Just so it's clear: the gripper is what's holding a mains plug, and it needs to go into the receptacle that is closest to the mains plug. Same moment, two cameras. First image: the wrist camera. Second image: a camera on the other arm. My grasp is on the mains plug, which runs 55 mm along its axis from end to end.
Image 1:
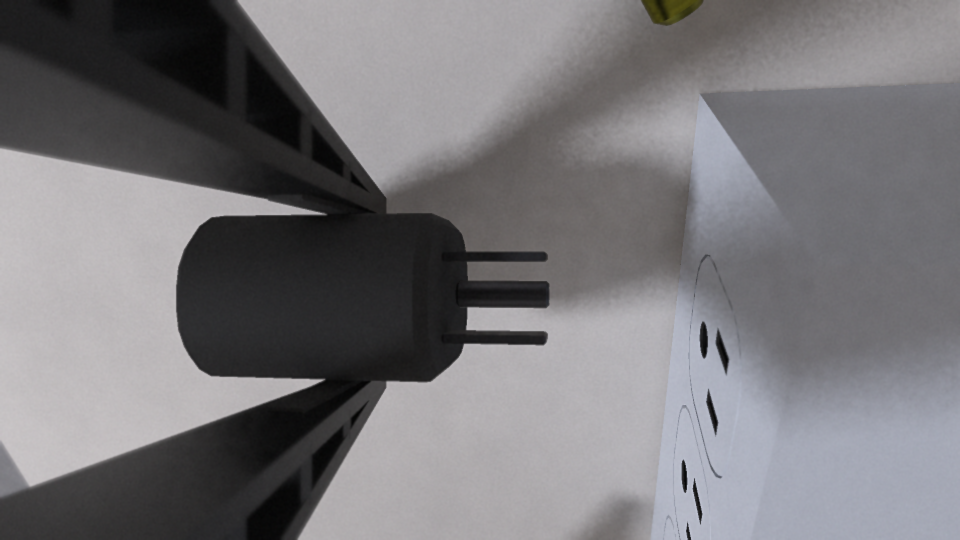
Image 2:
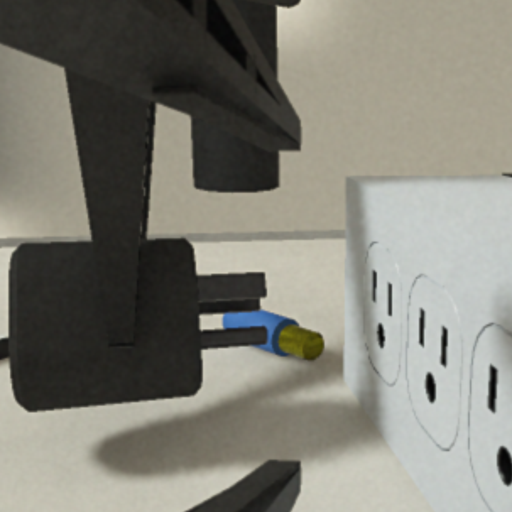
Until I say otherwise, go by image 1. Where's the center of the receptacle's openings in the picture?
(710, 361)

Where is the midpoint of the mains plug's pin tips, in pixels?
(548, 296)

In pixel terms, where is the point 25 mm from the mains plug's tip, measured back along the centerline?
(400, 295)

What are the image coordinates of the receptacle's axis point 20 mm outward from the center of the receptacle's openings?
(588, 359)

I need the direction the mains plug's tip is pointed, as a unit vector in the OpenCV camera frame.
[0.99, 0.00, -0.15]

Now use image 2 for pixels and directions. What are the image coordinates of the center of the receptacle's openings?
(381, 312)

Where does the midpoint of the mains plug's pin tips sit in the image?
(264, 311)

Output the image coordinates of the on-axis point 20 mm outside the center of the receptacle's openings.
(300, 318)

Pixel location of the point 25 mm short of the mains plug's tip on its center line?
(158, 318)

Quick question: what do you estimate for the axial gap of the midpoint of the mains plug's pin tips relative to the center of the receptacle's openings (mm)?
26.6

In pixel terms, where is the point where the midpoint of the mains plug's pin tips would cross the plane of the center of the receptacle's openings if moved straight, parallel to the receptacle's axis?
(367, 305)

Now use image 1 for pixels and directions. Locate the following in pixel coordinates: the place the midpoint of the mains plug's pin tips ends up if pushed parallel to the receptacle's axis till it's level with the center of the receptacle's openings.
(717, 297)

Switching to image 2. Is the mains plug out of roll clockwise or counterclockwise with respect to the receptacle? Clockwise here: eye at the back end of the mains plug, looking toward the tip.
Counterclockwise

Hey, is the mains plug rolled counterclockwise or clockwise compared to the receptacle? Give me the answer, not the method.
Counterclockwise

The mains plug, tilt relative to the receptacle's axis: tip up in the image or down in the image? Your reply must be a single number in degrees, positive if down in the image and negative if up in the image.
0.0

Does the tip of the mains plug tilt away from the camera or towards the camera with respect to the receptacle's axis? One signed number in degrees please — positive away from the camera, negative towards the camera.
0.0

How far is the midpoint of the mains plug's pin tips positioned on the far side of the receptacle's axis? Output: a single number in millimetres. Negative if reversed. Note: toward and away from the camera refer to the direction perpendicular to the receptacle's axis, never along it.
11.8

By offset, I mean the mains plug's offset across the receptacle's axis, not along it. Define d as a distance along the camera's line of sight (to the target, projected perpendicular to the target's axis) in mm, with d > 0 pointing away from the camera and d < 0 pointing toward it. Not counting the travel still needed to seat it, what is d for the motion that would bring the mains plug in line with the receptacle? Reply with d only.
-11.8

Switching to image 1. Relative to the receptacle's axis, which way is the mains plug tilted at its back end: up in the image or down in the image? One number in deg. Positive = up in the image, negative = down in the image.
0.0
